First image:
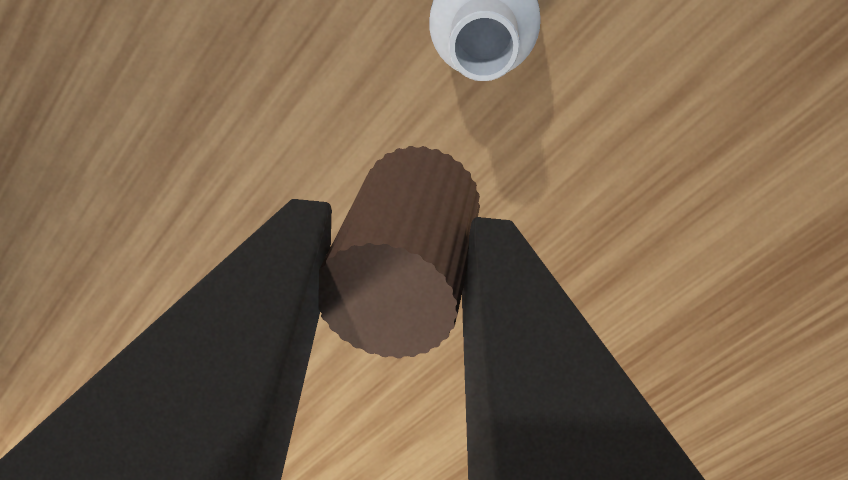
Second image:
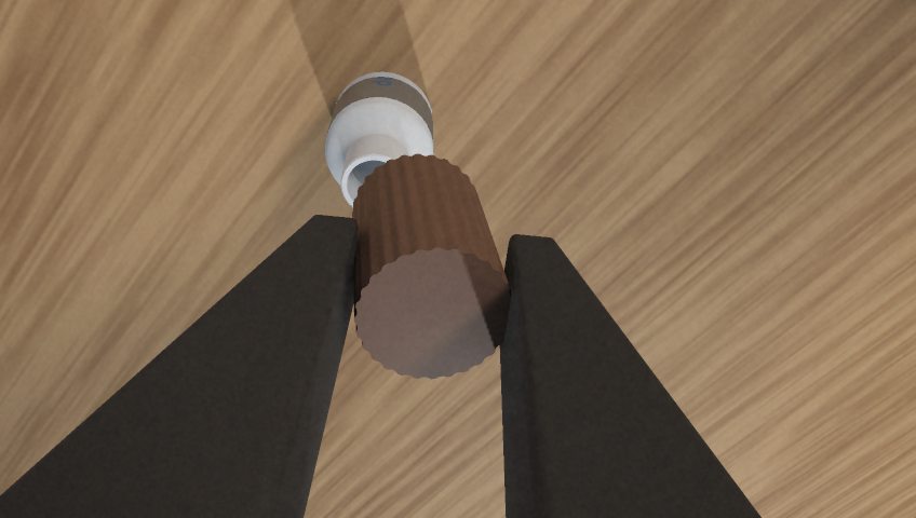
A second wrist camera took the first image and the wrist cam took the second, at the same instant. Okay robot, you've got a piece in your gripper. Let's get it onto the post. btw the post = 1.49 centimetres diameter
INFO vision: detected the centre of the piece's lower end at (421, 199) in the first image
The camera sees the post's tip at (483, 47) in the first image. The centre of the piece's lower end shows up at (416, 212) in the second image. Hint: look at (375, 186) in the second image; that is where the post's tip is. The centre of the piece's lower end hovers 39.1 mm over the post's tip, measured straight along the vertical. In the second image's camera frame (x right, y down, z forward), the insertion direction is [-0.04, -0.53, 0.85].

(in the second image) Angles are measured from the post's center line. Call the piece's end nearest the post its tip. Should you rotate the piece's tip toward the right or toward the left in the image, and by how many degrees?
Toward the right, 5°

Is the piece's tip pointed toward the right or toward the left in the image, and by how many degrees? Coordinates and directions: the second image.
Toward the left, 5°

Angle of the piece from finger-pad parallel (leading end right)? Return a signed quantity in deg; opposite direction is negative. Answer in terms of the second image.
-9

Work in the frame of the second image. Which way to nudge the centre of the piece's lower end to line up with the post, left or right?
left

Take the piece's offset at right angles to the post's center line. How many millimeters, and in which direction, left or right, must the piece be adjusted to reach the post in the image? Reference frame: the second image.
8.0 mm, left

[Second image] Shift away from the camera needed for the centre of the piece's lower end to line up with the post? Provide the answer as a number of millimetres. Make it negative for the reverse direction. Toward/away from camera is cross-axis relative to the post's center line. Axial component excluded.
+15.7

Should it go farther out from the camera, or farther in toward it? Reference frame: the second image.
Farther out from the camera, 15.7 mm.

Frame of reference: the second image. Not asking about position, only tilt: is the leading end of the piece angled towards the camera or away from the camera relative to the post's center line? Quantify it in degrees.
away, 2°

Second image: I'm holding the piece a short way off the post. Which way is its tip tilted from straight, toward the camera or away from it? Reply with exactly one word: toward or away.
away

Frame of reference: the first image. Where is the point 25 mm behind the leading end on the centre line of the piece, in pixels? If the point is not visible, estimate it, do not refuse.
(390, 287)

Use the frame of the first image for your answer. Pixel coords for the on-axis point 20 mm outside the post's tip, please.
(483, 81)

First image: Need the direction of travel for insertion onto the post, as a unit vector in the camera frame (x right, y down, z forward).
[0.08, -0.55, 0.83]

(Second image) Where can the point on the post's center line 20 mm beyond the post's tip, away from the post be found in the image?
(368, 232)

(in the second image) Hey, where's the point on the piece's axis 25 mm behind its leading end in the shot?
(432, 300)

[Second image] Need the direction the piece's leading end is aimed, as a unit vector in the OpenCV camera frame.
[-0.13, -0.52, 0.85]

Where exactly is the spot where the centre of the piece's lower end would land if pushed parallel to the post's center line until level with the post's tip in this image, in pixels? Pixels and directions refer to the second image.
(418, 121)

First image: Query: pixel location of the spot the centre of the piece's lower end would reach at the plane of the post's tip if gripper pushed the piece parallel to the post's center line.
(436, 111)
